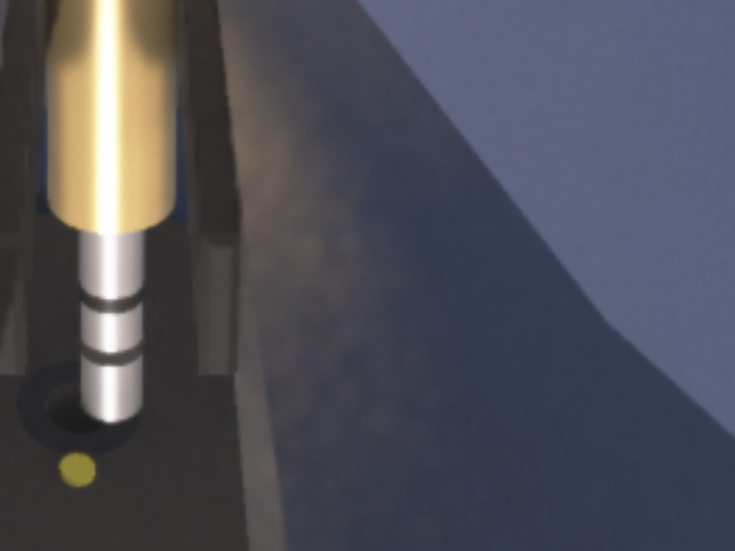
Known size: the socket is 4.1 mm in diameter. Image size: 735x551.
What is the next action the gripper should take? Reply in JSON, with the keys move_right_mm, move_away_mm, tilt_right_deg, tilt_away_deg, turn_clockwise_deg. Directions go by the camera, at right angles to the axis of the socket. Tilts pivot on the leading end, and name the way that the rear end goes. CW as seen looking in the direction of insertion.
{"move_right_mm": -1.9, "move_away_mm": 2.6, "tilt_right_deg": 6, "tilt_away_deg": -9, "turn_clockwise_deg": 0}
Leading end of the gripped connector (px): [111, 408]
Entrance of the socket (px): [79, 407]
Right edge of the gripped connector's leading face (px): [133, 409]
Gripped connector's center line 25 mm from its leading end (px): [111, 17]
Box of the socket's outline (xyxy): [44, 381, 113, 434]
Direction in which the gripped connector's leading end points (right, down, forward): [0.00, 0.92, 0.39]
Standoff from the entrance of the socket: 3.0 mm
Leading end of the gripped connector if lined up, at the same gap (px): [83, 371]
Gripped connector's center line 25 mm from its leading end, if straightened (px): [155, 63]
